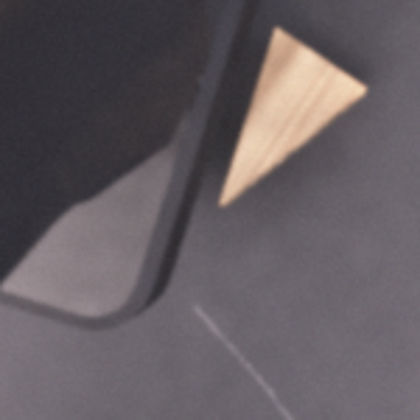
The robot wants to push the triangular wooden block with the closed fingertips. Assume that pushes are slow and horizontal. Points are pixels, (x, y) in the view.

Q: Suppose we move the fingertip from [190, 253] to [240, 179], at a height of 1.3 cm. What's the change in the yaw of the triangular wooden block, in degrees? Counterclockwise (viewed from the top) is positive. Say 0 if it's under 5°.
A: 0
